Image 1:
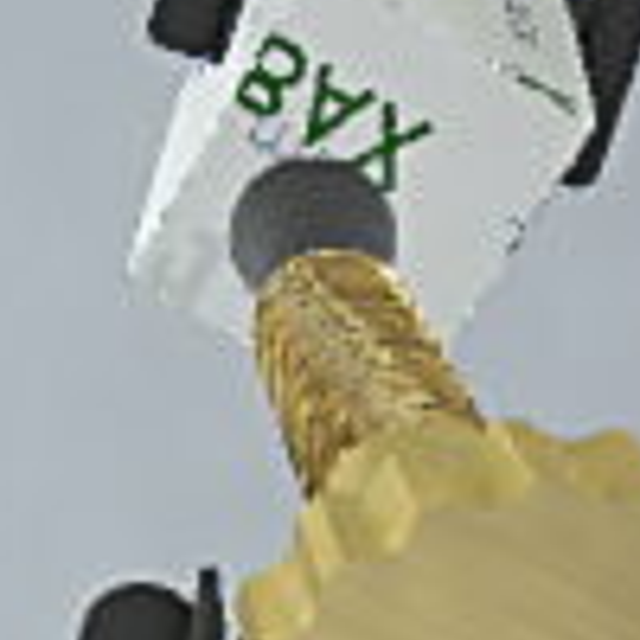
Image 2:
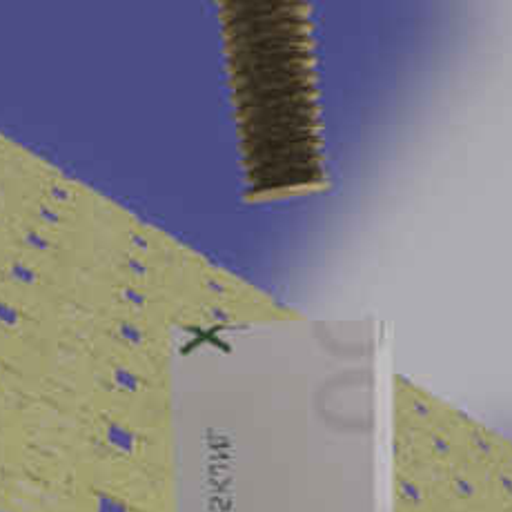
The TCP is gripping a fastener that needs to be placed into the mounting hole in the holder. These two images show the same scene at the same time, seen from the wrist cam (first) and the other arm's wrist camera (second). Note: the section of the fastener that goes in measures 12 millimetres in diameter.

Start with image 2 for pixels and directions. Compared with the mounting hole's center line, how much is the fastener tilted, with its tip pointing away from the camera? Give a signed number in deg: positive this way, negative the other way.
7
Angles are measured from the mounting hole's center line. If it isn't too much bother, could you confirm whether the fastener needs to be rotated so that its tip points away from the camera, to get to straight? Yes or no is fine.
No
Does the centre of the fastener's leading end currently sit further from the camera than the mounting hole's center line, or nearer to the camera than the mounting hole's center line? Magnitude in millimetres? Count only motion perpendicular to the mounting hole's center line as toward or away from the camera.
0.4 mm further
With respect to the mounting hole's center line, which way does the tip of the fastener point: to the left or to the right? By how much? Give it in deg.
6 deg right
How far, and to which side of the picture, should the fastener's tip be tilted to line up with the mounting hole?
6° to the left
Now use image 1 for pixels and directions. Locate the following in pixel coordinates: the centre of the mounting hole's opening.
(313, 237)
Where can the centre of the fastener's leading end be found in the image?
(333, 328)
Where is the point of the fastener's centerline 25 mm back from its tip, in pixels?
(382, 434)
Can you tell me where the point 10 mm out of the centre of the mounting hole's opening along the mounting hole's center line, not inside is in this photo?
(308, 279)
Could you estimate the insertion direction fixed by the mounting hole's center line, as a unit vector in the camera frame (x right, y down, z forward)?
[0.03, -0.40, 0.92]
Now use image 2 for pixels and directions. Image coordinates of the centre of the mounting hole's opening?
(306, 327)
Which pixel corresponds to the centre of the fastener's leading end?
(287, 195)
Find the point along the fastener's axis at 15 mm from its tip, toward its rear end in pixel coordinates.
(271, 71)
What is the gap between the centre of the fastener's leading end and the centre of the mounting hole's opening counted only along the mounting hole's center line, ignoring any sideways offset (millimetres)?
17.0
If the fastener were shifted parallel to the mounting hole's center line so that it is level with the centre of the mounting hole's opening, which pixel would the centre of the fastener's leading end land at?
(289, 328)
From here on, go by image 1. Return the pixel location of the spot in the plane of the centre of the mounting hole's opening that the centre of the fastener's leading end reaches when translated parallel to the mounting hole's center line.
(338, 253)
